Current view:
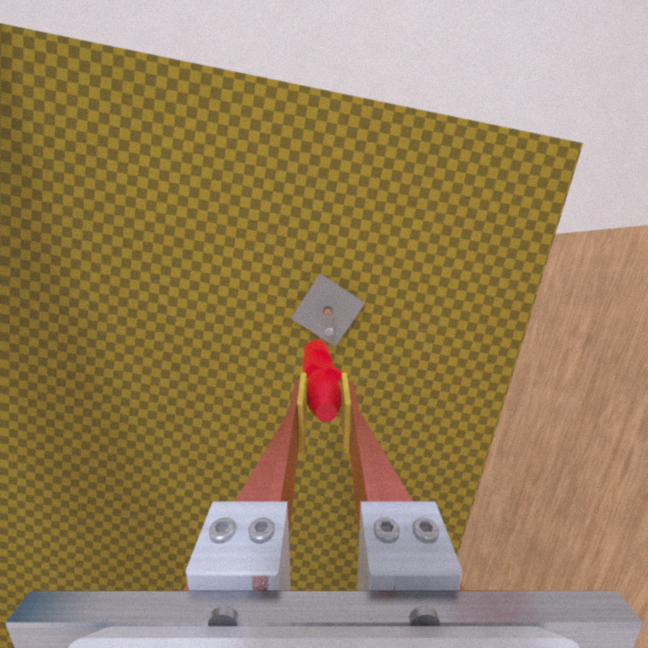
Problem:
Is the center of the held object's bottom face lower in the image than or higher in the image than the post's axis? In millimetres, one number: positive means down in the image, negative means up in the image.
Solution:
6.9
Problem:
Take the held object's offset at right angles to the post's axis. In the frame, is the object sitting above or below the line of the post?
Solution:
Below
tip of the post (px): (329,332)
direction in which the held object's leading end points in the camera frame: [-0.08, -0.27, 0.96]
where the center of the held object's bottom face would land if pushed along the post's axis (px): (317,342)
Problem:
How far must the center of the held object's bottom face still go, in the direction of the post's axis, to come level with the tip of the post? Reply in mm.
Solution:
Unclear when looking along the axis: probably 8 to 32 mm. A side view would help.
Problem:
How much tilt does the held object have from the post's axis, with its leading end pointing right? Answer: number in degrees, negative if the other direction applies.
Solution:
-5
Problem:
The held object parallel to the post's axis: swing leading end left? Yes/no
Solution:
no
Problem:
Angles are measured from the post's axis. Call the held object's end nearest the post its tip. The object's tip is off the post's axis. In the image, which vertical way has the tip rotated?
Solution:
Up
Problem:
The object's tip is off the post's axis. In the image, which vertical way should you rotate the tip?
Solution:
Down
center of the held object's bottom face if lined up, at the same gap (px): (329,340)
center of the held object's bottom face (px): (316,351)
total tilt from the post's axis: 6 degrees
